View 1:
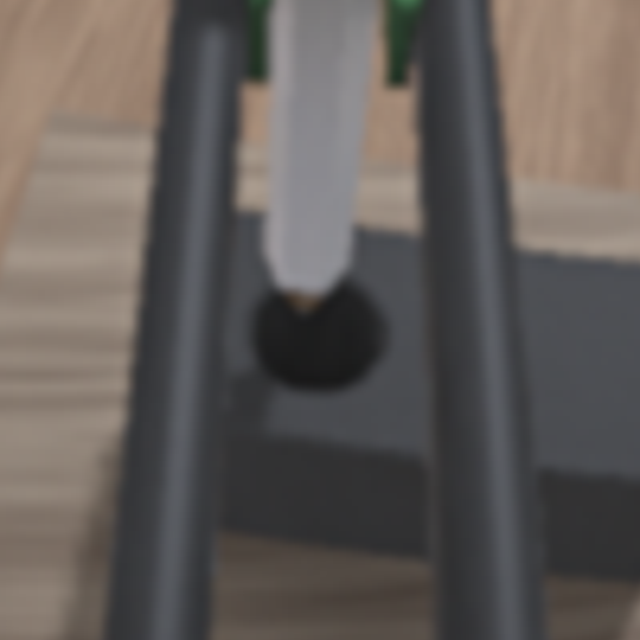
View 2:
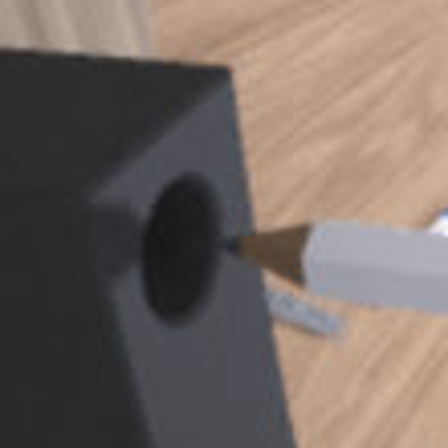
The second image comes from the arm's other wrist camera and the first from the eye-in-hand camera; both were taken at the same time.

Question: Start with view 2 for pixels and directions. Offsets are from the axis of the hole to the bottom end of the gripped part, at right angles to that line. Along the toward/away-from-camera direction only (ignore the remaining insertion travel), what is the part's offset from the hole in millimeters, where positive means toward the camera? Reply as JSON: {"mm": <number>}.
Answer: {"mm": 1.5}

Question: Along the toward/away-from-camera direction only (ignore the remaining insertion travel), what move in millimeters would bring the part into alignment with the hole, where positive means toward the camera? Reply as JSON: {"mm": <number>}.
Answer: {"mm": -1.5}

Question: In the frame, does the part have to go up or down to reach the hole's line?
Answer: It has to go down in the frame.
